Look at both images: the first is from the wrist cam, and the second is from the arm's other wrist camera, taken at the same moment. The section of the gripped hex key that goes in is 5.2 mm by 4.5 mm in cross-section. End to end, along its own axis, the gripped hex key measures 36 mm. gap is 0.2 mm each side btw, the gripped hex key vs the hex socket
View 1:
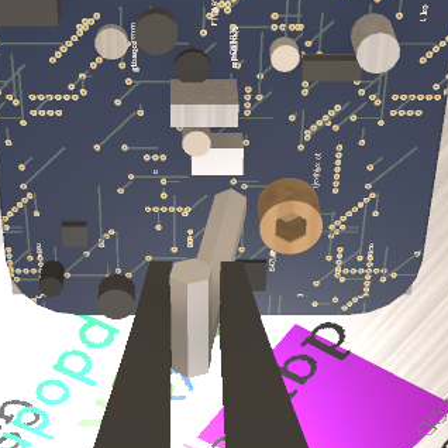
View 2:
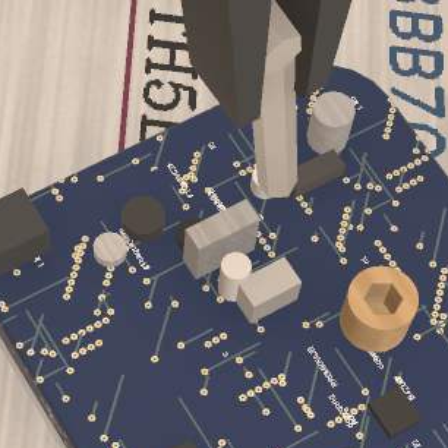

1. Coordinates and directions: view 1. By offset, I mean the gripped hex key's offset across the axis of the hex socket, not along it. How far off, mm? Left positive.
8.7 mm

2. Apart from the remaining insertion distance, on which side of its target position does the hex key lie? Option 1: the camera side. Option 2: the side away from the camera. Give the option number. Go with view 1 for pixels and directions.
1
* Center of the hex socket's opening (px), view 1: (291, 227)
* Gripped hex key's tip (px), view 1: (231, 202)
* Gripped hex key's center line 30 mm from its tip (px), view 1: (196, 332)
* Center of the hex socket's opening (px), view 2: (383, 297)
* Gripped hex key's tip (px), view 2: (277, 182)
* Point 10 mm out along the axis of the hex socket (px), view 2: (397, 262)
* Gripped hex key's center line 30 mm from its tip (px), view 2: (270, 53)
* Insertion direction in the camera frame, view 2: [-0.04, 0.31, 0.95]
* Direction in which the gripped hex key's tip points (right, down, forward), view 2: [0.10, 0.19, 0.98]
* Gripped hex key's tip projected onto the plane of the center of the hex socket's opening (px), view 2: (264, 249)
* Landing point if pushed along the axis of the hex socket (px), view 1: (226, 145)

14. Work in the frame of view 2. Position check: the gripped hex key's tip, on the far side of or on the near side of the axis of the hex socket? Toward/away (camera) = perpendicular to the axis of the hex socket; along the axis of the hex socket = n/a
Far side
